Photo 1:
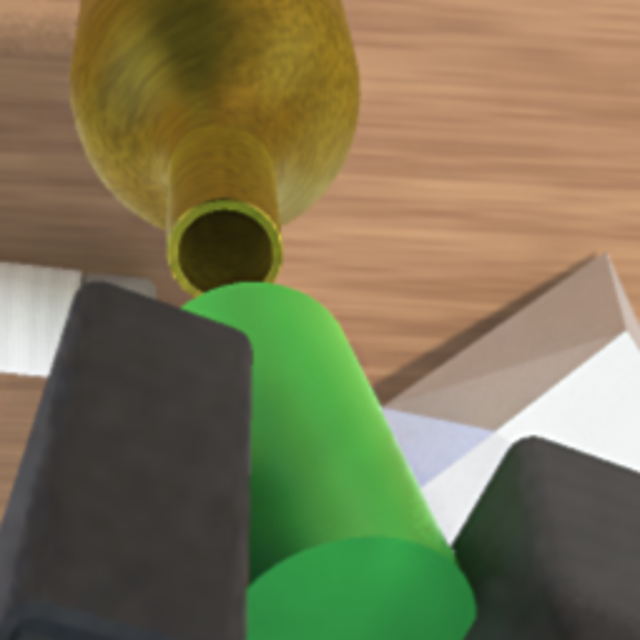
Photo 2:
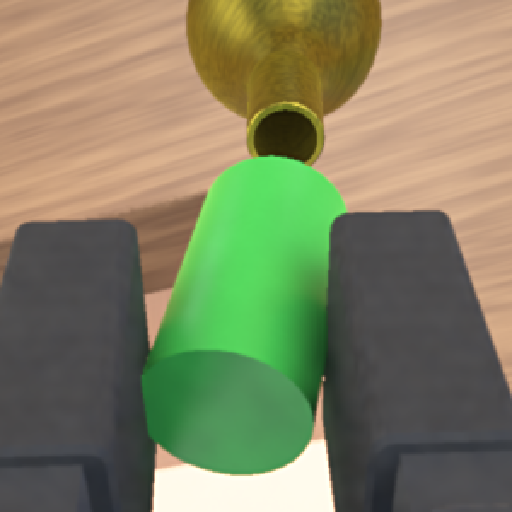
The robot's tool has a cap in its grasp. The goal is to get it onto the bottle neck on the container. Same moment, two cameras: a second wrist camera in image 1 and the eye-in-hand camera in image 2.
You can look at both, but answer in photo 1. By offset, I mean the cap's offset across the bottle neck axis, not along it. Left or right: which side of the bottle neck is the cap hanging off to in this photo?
right
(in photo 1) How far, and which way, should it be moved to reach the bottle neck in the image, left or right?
1.0 mm left
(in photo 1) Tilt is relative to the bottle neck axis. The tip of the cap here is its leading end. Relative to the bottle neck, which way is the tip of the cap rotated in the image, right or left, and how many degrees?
Left, 9 degrees
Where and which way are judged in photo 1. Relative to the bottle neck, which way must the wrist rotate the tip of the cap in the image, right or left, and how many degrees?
Right, 9 degrees
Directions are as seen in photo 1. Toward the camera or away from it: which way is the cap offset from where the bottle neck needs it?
Away
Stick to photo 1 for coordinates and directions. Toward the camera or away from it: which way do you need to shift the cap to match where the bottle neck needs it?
Toward
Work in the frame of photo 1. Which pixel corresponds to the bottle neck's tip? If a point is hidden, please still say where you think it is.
[225, 254]
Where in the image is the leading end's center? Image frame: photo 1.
[245, 379]
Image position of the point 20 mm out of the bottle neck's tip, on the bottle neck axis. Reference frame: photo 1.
[232, 375]
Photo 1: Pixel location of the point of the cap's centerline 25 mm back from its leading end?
[323, 581]
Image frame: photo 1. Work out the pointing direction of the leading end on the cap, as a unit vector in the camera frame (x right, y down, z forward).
[-0.25, -0.67, 0.70]
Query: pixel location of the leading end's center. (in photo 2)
[276, 220]
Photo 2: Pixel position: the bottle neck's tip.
[285, 140]
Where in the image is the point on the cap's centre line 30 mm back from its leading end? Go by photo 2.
[226, 407]
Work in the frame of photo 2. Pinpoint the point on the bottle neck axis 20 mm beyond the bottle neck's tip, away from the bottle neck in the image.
[286, 224]
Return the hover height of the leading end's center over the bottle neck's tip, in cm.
1.95 cm
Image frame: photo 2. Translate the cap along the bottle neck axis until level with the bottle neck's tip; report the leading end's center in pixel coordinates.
[276, 138]
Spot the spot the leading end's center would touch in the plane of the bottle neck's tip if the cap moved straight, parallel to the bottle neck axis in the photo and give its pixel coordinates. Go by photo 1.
[237, 262]
